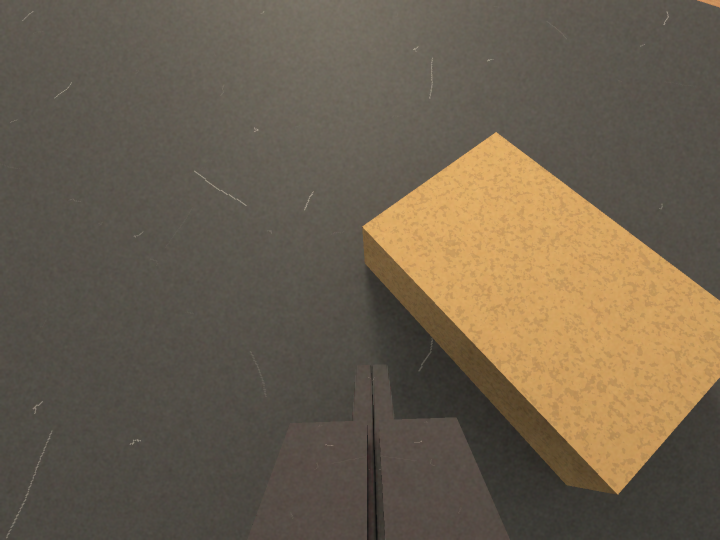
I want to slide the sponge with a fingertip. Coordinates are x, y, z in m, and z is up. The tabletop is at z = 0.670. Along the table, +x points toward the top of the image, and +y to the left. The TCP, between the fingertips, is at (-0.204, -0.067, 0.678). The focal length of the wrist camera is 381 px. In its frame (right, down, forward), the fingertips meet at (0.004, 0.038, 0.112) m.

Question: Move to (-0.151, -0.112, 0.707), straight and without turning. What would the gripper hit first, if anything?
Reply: The sponge
